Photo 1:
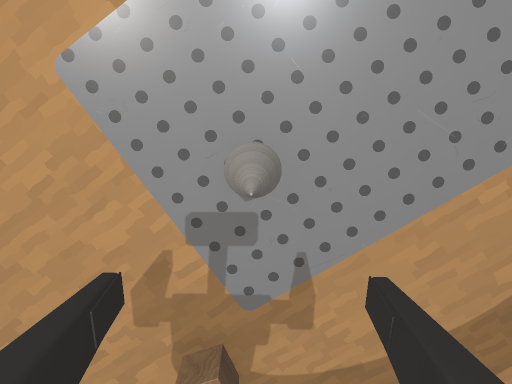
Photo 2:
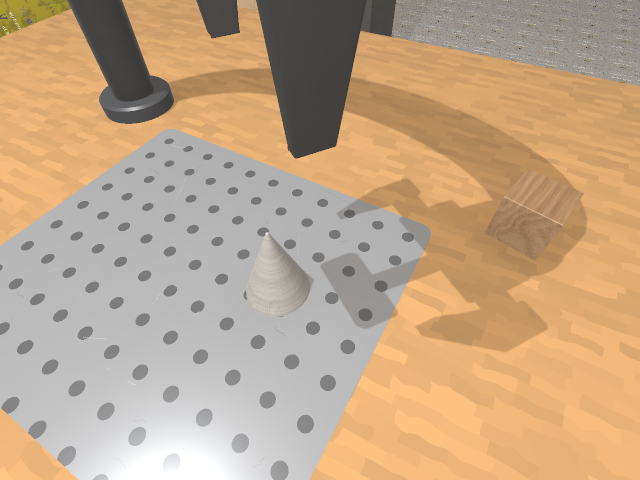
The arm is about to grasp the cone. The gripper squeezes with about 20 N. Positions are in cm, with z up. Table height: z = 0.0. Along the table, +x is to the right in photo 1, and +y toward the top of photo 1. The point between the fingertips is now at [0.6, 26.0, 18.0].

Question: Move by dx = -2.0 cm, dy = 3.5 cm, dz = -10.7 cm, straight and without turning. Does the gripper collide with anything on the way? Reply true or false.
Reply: false

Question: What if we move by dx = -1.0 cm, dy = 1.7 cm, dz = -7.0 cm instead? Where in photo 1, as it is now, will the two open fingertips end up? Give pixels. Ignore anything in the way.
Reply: [145, 201] and [320, 204]

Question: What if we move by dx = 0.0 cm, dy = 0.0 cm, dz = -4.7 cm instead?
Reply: [153, 241] and [342, 244]

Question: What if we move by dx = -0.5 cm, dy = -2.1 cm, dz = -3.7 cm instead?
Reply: [143, 282] and [336, 286]

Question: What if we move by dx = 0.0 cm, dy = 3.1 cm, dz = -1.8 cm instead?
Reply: [129, 209] and [361, 213]

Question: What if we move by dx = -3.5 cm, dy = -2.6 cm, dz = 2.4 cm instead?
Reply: [23, 377] and [293, 381]

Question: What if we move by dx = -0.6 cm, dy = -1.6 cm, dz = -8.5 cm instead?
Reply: [161, 239] and [319, 242]

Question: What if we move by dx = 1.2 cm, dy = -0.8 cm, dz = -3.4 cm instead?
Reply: [169, 265] and [369, 268]

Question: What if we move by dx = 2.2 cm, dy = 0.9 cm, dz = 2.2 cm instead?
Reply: [155, 299] and [443, 304]
